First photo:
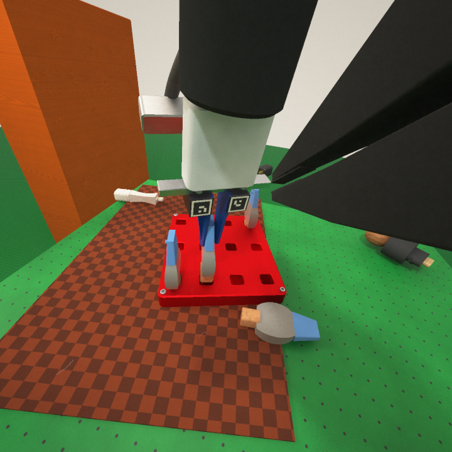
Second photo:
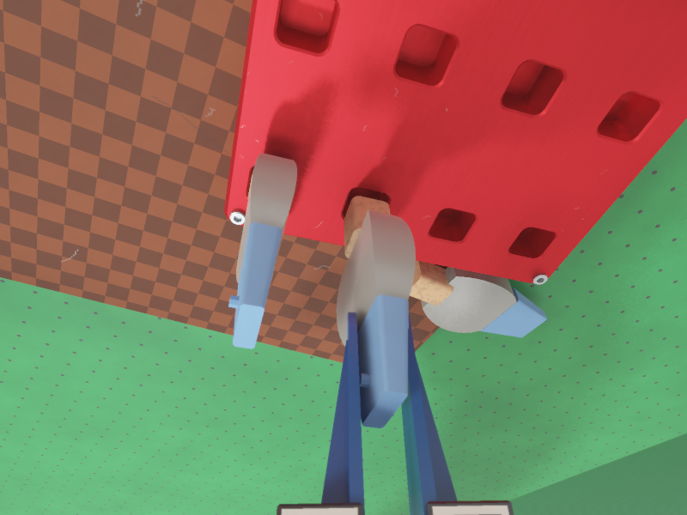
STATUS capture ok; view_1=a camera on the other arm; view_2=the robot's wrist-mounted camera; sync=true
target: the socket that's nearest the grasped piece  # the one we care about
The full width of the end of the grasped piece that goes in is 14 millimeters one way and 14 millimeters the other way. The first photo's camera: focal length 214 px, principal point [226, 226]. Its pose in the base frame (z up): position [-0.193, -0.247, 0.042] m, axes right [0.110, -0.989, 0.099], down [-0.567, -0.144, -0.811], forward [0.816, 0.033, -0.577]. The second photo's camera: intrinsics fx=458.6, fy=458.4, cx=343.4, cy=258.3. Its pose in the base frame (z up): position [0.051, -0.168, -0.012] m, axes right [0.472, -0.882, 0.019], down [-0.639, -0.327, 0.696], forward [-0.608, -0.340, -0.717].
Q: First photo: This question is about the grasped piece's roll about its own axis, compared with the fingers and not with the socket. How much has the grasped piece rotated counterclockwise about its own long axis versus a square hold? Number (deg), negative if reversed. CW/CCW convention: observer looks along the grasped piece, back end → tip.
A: -15
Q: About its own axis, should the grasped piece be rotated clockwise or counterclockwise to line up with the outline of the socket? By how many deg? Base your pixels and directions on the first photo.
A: 0°
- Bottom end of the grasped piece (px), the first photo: [206, 277]
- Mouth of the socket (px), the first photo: [206, 279]
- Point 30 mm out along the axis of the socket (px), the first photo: [207, 260]
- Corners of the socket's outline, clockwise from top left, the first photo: [199, 274], [212, 274], [213, 284], [199, 284]
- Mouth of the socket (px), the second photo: [365, 207]
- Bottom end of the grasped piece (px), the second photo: [366, 213]
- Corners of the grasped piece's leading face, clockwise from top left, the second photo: [353, 194], [389, 202], [377, 230], [343, 223]
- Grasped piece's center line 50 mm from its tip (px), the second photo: [376, 323]
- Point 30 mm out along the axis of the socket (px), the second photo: [370, 265]
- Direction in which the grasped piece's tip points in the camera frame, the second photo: [-0.02, -0.70, 0.72]
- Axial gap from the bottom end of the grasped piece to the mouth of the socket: 3.3 mm
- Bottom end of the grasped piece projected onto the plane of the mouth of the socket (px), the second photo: [365, 207]
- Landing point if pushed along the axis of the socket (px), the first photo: [206, 279]
